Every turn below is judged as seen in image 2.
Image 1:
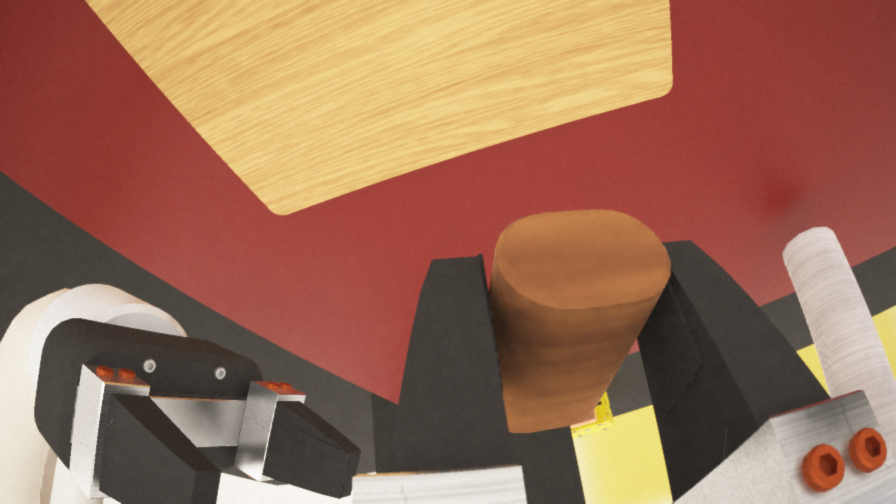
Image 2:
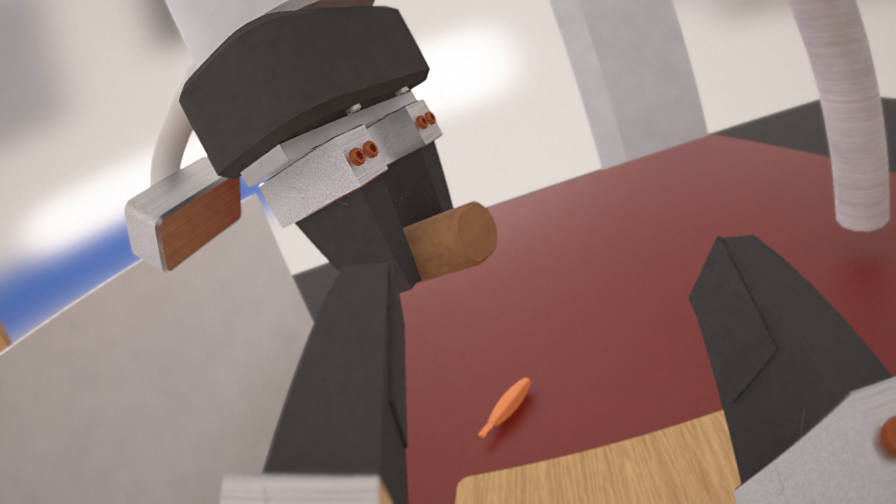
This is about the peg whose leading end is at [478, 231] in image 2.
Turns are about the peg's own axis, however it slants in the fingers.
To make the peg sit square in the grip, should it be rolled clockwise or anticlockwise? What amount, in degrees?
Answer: anticlockwise, 5°
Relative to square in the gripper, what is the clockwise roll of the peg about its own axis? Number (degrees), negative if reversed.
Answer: 5
